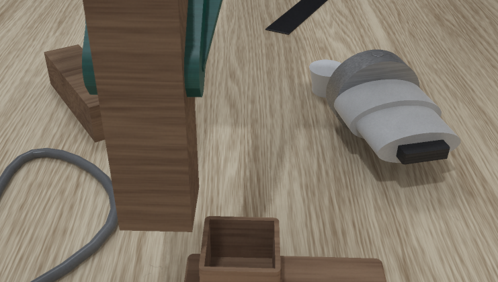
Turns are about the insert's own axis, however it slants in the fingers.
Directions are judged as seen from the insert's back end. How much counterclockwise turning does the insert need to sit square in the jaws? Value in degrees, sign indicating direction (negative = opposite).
0
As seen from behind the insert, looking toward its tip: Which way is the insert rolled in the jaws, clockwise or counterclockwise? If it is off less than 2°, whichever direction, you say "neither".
neither
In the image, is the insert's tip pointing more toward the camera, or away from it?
Away
